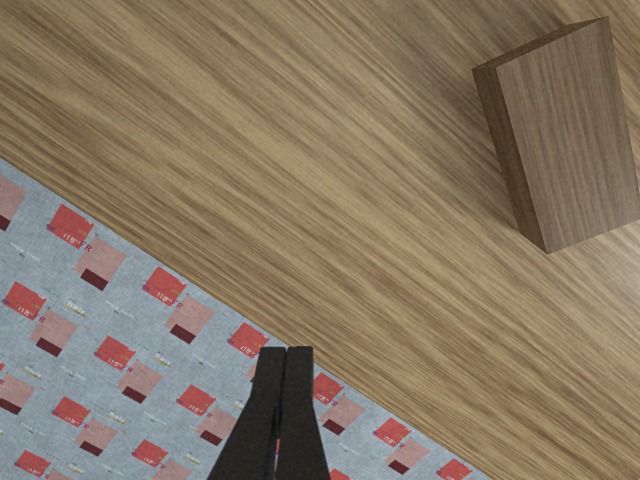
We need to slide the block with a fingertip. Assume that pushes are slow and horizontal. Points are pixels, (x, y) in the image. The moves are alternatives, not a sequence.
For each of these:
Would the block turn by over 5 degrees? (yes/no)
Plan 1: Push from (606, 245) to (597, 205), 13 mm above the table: no
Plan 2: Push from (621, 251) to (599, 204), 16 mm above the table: no
